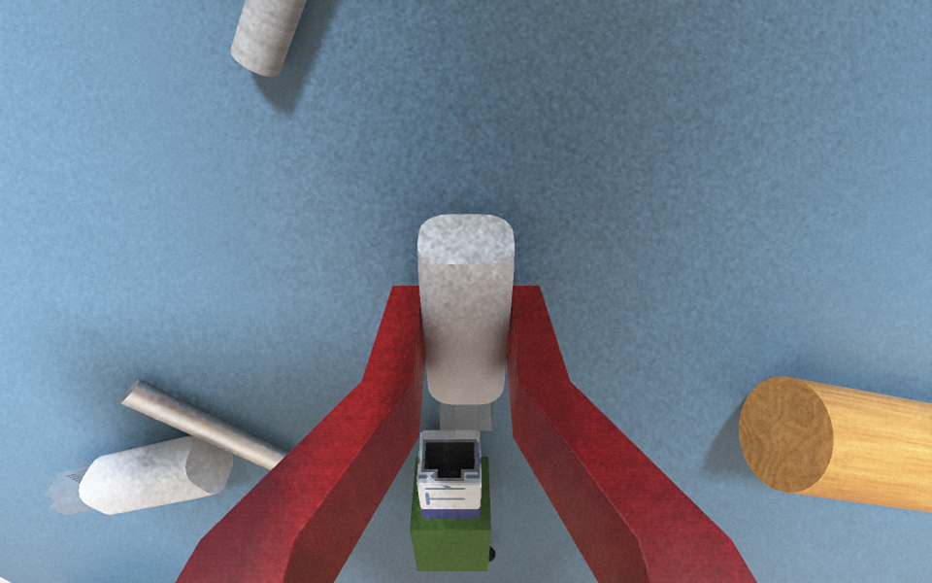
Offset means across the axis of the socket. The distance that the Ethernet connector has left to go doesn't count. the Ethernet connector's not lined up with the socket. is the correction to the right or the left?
to the left
